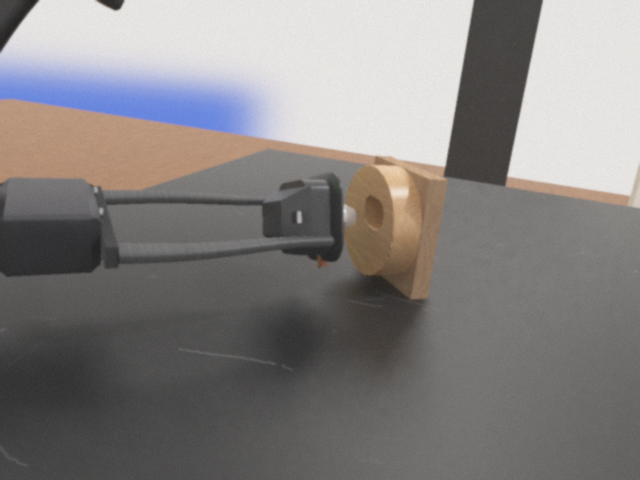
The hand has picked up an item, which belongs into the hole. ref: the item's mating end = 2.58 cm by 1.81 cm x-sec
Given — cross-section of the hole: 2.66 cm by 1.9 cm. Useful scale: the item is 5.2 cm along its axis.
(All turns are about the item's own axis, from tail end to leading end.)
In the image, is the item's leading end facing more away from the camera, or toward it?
away

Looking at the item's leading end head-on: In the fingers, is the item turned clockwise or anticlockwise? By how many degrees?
clockwise, 21°

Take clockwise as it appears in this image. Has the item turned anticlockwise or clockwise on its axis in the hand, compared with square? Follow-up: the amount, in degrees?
anticlockwise, 21°
